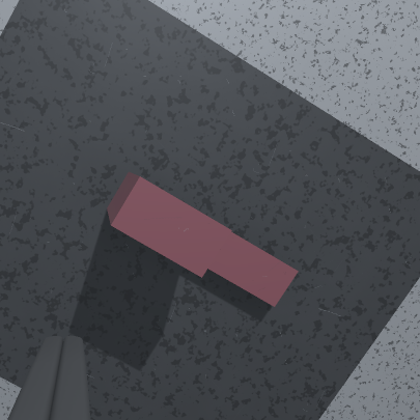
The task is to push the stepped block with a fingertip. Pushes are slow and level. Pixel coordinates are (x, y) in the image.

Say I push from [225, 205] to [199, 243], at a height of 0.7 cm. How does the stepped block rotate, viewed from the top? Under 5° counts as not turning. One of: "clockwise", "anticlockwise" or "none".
clockwise
